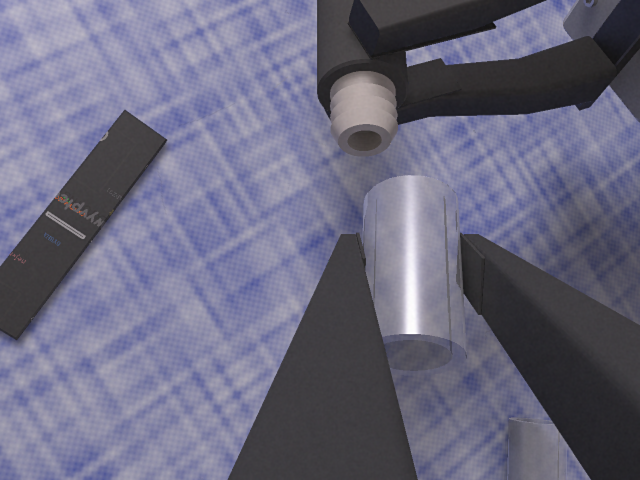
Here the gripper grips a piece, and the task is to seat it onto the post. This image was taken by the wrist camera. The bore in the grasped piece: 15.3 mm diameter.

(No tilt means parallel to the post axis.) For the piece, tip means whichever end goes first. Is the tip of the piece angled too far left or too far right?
Too far right

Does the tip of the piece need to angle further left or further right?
Further left

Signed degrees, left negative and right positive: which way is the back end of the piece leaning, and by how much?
-3°

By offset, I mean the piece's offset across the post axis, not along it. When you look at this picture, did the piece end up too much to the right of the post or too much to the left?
right

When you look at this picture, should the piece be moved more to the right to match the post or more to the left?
left

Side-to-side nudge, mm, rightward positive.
-9.2 mm

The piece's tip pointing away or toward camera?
away

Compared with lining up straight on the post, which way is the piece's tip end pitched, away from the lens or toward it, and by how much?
Away from the lens, 5°

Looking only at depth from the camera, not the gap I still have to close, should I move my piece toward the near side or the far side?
Toward the near side.

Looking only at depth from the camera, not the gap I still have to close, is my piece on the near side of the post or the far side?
It's on the far side.
